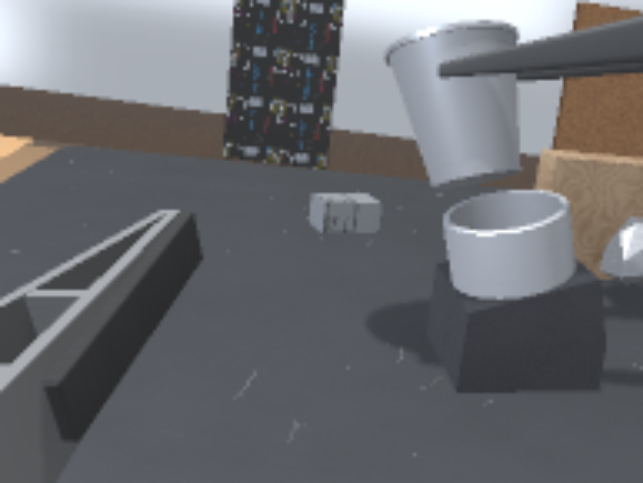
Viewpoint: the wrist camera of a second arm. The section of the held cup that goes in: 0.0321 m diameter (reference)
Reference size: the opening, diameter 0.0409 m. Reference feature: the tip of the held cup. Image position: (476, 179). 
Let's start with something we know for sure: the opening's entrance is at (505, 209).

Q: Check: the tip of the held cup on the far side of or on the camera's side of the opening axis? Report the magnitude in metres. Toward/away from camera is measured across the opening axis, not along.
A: Hard to tell from this view: somewhere between 0.001 m to the far side and 0.017 m to the far side. I'd look again from closer, or from another side.
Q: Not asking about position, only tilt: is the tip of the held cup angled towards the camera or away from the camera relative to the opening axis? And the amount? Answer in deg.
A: Towards, 21.6 degrees
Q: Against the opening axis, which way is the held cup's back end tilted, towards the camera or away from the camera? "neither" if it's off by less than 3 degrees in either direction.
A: Away
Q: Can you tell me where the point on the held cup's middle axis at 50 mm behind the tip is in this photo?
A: (451, 45)
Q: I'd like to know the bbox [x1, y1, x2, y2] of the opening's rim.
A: [449, 191, 562, 230]
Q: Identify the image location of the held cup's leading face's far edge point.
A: (478, 183)
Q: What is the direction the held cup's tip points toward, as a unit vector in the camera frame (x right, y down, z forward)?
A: [0.19, 0.98, -0.08]
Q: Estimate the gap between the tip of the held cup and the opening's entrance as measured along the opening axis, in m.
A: 0.012 m
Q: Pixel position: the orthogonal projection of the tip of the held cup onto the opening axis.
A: (501, 178)
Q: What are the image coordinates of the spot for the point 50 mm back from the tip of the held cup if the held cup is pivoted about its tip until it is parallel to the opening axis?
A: (457, 39)
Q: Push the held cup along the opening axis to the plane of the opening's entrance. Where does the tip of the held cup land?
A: (480, 210)
